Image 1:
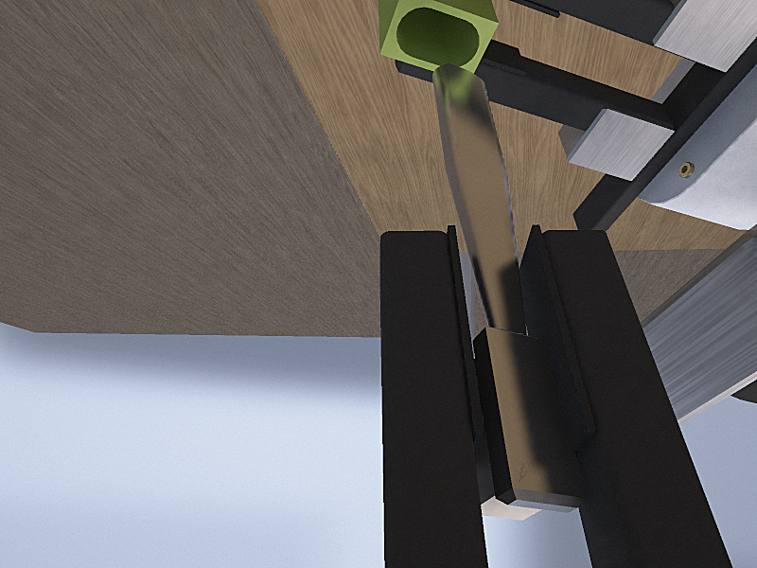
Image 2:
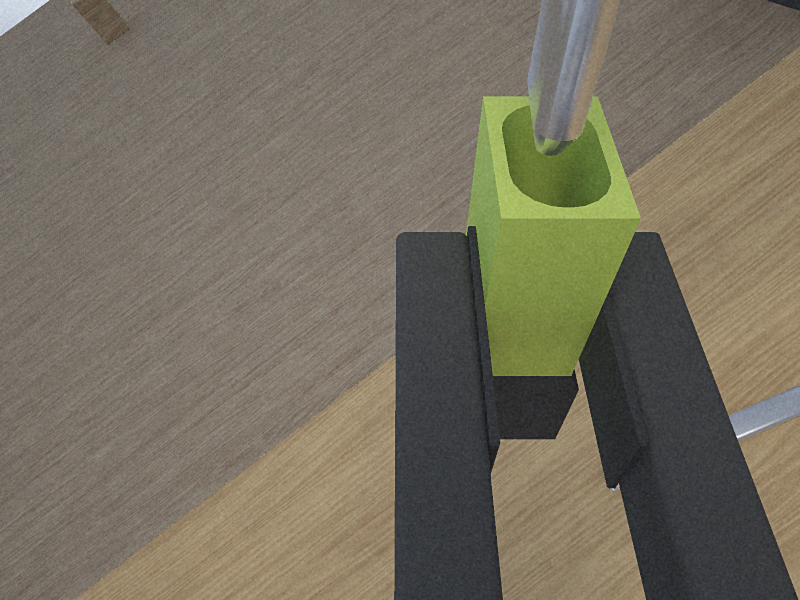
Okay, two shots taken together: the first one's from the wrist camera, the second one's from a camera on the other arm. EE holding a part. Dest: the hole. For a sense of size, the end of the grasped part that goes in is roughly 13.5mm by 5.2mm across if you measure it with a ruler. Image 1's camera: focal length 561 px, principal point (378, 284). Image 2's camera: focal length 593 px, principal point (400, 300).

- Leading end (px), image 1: (457, 72)
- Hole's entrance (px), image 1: (438, 39)
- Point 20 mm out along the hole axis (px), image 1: (445, 82)
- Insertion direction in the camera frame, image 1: [-0.01, -0.77, 0.64]
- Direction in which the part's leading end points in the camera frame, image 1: [-0.01, -0.77, 0.64]
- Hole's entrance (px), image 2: (554, 151)
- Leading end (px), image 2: (546, 133)
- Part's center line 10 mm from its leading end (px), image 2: (566, 50)
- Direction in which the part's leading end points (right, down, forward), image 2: [0.00, 0.61, 0.79]
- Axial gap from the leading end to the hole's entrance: 0.71 cm
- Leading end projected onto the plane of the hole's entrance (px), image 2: (535, 181)
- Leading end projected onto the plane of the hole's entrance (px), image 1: (454, 58)
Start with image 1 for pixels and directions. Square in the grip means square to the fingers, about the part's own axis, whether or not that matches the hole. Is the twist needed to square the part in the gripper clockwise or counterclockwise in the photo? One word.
counterclockwise
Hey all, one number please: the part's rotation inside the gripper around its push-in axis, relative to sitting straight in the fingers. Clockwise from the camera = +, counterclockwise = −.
21°
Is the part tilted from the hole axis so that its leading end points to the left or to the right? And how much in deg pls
0 degrees
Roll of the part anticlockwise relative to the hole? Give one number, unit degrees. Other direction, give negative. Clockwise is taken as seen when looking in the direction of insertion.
-3
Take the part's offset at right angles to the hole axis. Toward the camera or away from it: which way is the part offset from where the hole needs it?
Away
